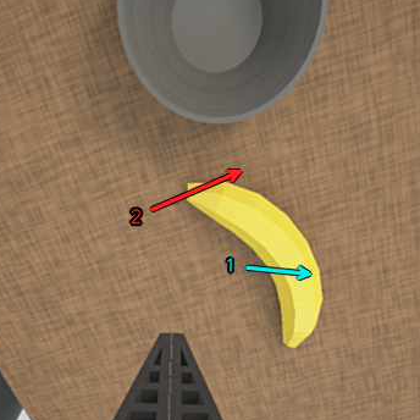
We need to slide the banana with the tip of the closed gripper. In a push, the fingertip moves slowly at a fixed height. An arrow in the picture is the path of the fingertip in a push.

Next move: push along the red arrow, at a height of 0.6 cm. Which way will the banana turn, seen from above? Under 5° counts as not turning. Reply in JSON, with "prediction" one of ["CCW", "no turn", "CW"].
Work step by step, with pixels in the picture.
The push goes from [152, 209] to [239, 171].
In the picture, it goes mostly right.
The center of mass is at [275, 258].
The push's line passes above the center of mass.
Pushing right, above the center of mass, turns it clockwise.
Answer: {"prediction": "CW"}
